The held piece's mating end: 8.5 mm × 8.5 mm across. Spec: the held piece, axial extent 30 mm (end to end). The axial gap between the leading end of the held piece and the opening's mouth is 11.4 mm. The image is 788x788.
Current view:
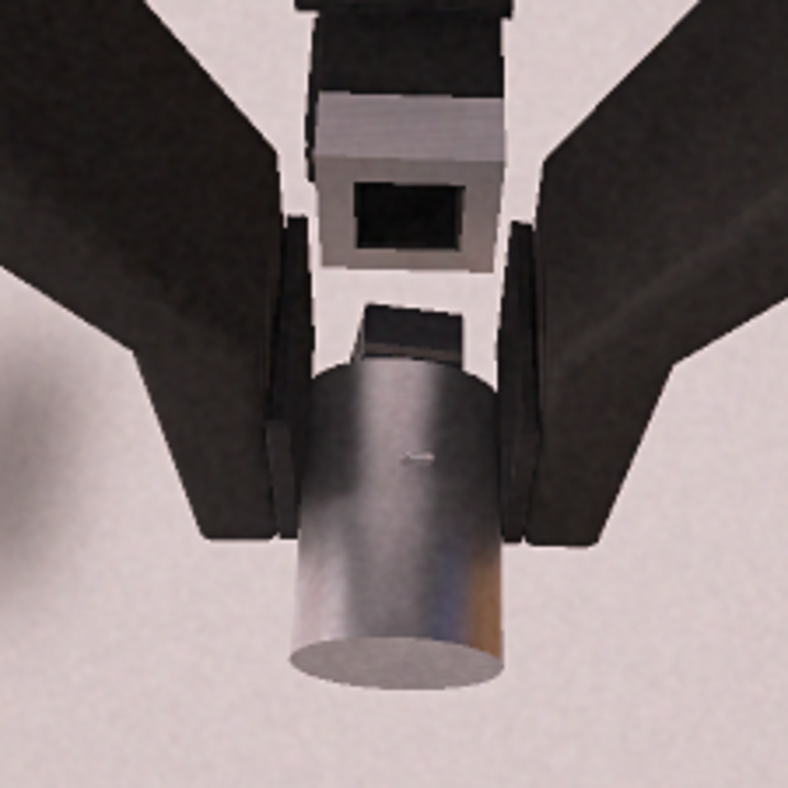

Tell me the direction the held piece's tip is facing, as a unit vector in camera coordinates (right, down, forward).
[0.00, -0.84, 0.55]

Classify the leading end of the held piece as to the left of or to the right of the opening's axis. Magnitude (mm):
0.0 mm

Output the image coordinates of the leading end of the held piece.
(406,333)

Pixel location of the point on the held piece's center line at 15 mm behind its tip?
(402,488)

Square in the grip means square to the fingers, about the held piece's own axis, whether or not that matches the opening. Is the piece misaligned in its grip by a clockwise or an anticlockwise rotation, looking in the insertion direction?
Clockwise

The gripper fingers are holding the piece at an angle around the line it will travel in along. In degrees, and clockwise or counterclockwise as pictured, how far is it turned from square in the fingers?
10 degrees, clockwise

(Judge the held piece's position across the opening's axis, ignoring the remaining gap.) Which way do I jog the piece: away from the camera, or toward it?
toward

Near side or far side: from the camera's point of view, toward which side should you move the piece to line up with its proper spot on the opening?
Near side

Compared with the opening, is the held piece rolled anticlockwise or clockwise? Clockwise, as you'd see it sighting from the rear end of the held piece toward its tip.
Clockwise

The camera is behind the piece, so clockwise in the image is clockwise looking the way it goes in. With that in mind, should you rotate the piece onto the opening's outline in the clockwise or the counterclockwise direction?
Rotate it in the counterclockwise direction.

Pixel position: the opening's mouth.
(408,217)

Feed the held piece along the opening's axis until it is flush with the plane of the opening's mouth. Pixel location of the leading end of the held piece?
(408,230)

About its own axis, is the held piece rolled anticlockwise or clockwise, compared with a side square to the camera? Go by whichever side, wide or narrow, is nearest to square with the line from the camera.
Clockwise
